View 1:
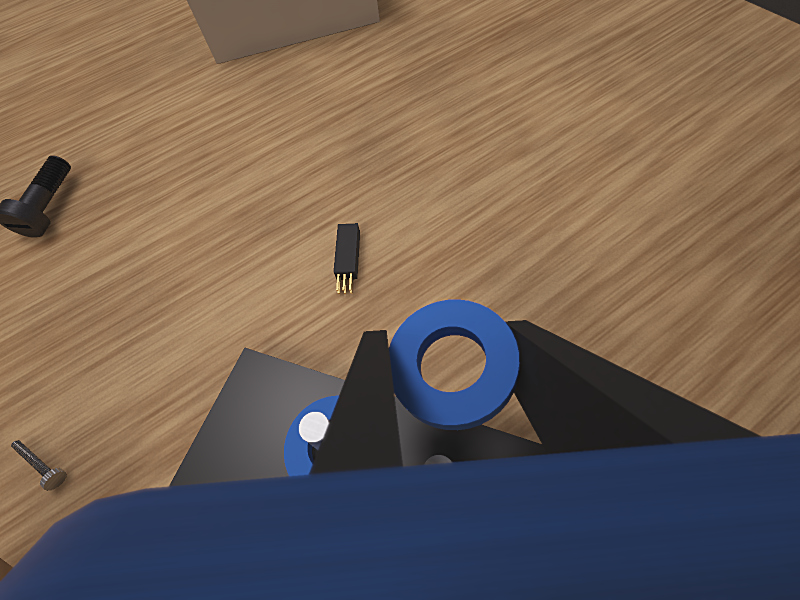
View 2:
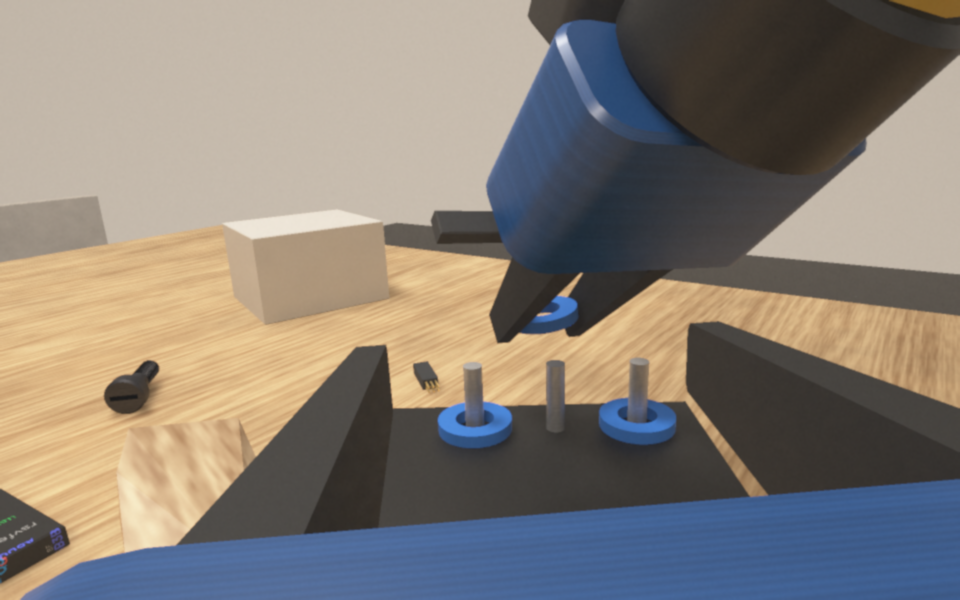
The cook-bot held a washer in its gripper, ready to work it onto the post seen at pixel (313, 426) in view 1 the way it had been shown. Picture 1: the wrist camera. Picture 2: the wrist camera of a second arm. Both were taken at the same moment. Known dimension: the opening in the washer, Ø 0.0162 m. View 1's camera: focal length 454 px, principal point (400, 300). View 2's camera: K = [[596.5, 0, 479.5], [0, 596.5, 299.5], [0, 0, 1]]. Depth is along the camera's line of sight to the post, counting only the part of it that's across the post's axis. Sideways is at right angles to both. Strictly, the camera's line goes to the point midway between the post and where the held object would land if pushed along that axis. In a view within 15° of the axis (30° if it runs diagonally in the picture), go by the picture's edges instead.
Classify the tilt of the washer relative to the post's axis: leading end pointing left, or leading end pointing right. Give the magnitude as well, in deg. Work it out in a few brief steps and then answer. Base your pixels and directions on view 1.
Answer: Leading end at (453, 366)
10 mm back along its center line: (448, 350)
If it were straight, that would be at (454, 350)
The difference has a component of 5.7 px left
At about 4.4 px/mm, that's 5.7 / 4.4 = 1.3 mm
Its rear end leans asin(1.3 / 10) = 7° that way, so its leading end points right
Answer: 7° right
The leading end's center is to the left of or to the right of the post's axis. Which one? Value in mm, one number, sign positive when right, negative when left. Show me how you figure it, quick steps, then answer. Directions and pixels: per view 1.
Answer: Leading end at (453, 366), post at (313, 426)
Gap along the axis ≈ 10.9 mm
Pushed straight on, it lands at (453, 380)
Its miss has a component of 146.4 px right
Scale that way ≈ 3.86 px/mm
Offset = 146.4 / 3.86 = 37.9 mm
Answer: 37.9
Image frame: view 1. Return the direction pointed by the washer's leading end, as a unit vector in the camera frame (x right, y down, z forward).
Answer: [0.23, 0.46, 0.86]
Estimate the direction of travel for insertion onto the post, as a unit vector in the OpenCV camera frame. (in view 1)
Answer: [0.09, 0.48, 0.87]
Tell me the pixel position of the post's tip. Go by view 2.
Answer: (472, 365)
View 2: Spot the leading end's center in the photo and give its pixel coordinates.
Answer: (543, 320)
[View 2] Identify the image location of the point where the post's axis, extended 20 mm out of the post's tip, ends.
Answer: (470, 319)
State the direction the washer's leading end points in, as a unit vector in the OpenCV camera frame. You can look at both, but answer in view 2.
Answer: [0.17, 0.93, 0.33]
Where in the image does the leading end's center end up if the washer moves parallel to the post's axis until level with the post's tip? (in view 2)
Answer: (543, 343)
